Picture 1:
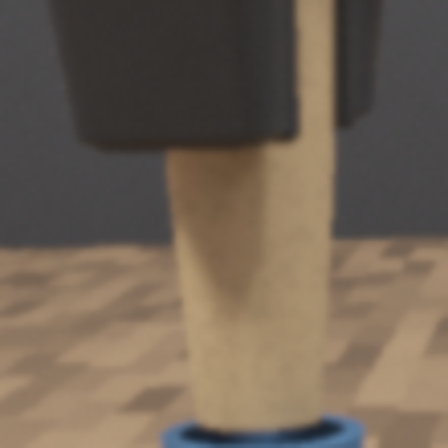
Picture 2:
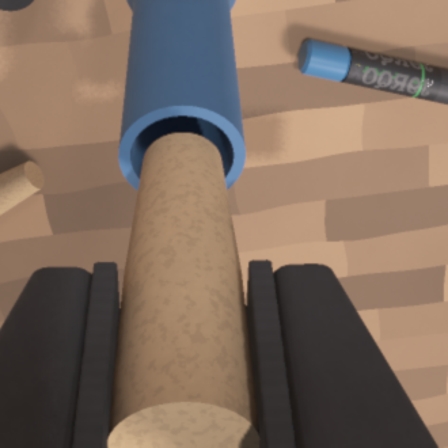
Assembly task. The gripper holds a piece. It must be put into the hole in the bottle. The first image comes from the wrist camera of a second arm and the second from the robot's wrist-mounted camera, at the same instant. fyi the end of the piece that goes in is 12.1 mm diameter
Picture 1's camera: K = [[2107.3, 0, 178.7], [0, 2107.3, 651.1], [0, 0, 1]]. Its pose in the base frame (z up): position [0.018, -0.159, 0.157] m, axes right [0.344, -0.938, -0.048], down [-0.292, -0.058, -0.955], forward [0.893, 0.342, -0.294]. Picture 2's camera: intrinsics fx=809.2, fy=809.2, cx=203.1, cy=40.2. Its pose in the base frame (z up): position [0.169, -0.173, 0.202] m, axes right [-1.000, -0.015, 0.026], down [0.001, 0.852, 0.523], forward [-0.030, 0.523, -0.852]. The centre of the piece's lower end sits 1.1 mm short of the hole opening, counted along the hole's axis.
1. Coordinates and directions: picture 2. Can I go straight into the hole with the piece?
Yes. It's lined up and straight, so guide it straight in.
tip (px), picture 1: x=259, y=417
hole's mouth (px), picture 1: x=262, y=431
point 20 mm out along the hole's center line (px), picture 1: x=252, y=162
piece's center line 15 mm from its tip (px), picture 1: x=252, y=217
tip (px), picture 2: x=182, y=163
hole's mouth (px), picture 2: x=182, y=157
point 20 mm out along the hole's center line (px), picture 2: x=182, y=284
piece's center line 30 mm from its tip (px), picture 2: x=183, y=382
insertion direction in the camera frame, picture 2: [-0.03, -0.52, 0.85]
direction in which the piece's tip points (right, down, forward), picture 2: [-0.03, -0.52, 0.85]
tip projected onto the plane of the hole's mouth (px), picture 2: x=182, y=158
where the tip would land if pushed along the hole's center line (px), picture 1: x=260, y=431
